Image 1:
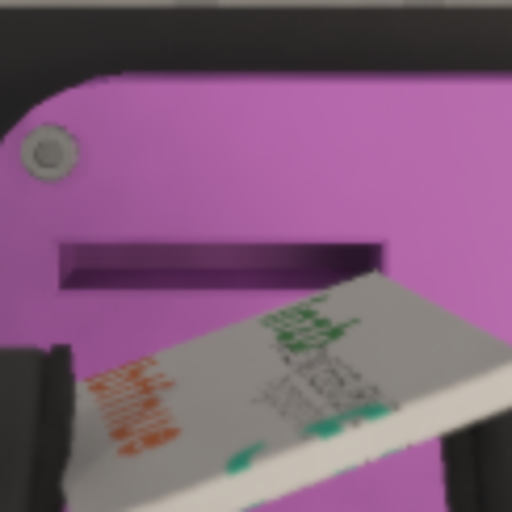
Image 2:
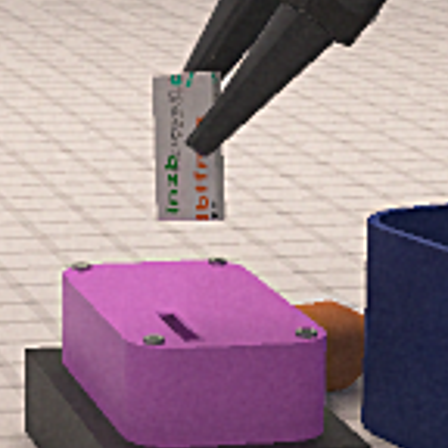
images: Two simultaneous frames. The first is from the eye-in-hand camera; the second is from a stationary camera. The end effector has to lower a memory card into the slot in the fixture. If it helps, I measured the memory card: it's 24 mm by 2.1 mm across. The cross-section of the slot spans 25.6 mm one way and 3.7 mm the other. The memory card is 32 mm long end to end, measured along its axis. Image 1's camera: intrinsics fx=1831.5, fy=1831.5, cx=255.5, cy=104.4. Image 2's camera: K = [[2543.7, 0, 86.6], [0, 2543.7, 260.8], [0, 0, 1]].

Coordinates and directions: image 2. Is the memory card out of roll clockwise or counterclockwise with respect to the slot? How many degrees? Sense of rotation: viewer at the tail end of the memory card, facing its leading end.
19° counterclockwise

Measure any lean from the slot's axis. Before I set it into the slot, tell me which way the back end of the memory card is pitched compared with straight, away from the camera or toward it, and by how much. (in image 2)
Away from the camera by 10°

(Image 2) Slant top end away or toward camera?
toward

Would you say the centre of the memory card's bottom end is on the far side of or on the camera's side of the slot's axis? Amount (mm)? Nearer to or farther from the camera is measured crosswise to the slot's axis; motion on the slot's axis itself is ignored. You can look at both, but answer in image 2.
0.5 mm to the far side

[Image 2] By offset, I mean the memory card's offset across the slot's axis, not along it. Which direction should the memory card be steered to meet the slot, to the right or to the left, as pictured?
It should be steered to the left.

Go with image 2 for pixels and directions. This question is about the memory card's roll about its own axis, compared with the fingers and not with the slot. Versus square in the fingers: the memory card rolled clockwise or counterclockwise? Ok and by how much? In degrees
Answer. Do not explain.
19° counterclockwise
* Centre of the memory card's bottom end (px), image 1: (212, 347)
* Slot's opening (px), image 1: (219, 267)
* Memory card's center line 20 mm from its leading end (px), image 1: (269, 410)
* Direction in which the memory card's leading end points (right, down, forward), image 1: [-0.18, -0.04, 0.98]
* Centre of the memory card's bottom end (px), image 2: (190, 220)
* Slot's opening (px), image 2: (179, 326)
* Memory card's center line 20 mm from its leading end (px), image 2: (187, 128)
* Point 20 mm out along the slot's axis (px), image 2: (181, 237)
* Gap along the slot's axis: 23.7 mm
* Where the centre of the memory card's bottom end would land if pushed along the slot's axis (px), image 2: (188, 326)
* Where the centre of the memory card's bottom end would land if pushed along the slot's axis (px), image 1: (219, 292)
